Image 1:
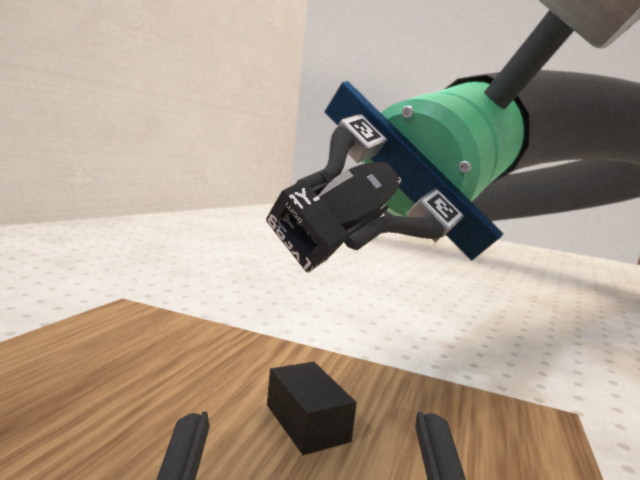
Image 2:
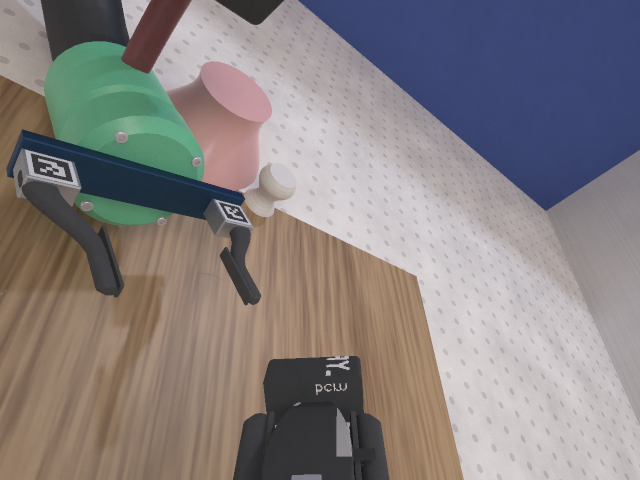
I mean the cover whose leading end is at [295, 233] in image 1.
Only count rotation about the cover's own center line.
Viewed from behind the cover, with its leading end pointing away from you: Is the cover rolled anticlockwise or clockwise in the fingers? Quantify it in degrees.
3.8° anticlockwise
